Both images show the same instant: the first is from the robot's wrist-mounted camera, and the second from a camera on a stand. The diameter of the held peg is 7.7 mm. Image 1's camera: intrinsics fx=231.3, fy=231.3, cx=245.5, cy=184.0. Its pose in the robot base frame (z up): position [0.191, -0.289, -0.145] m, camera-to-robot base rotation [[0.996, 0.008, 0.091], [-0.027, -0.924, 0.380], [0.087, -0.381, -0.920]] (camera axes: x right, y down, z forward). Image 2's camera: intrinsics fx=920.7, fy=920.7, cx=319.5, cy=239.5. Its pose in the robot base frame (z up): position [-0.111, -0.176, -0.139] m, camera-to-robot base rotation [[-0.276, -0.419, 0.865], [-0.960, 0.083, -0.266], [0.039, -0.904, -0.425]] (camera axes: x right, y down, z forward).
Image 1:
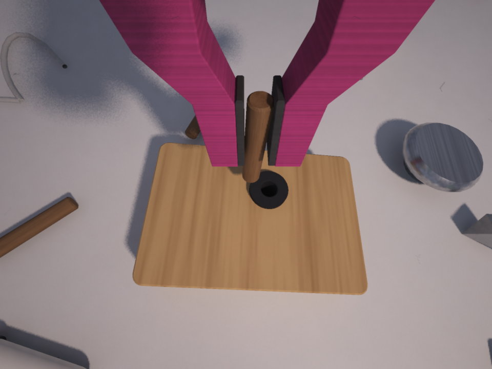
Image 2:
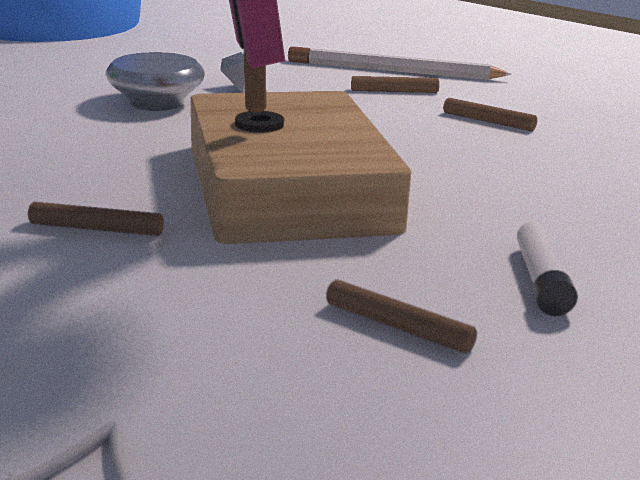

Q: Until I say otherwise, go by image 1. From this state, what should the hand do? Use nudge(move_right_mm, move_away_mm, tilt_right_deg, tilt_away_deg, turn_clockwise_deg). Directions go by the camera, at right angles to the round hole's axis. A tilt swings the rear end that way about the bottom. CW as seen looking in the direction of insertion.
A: nudge(9.9, 0.1, 3, -1, 0)
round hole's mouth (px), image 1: (269, 188)
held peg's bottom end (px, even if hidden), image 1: (250, 175)
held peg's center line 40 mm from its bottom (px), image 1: (259, 112)
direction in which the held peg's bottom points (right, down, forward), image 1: [-0.04, 0.42, 0.91]
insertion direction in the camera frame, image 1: [-0.09, 0.38, 0.92]
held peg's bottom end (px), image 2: (255, 109)
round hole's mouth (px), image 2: (259, 117)
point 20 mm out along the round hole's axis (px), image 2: (260, 65)
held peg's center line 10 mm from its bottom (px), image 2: (255, 82)
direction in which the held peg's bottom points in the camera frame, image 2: [-0.01, 0.88, 0.47]
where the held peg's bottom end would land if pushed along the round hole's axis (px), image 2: (255, 126)
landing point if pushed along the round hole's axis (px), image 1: (249, 181)
